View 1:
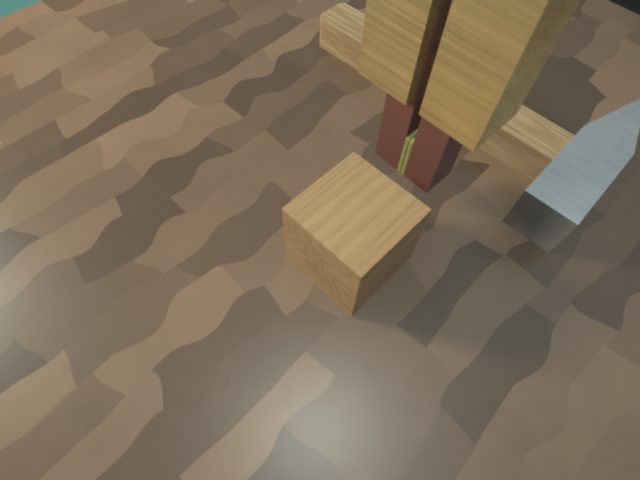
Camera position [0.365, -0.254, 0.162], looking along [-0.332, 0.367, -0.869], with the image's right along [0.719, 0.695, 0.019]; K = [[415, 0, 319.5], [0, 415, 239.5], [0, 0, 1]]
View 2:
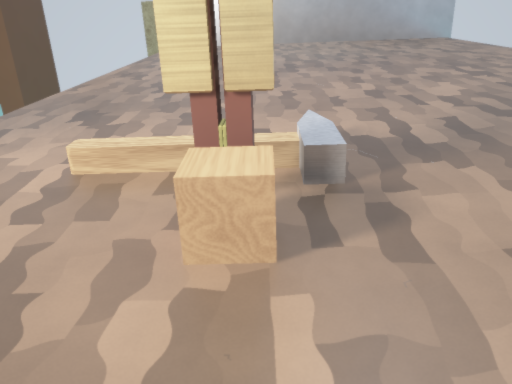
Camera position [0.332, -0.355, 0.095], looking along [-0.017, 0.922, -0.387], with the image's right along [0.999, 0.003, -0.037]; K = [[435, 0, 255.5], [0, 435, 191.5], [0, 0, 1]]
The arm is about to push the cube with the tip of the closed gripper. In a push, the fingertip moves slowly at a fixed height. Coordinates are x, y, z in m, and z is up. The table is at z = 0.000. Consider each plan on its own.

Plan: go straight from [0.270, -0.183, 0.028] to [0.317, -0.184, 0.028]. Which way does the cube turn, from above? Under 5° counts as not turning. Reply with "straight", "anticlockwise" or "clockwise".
straight

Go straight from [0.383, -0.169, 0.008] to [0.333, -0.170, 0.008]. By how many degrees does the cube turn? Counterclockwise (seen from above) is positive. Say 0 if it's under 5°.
20

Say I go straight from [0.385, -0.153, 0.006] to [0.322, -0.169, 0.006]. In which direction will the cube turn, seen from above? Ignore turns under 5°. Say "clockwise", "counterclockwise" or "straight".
counterclockwise

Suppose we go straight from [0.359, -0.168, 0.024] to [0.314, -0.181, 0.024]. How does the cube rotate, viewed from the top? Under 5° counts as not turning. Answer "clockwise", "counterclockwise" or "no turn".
counterclockwise
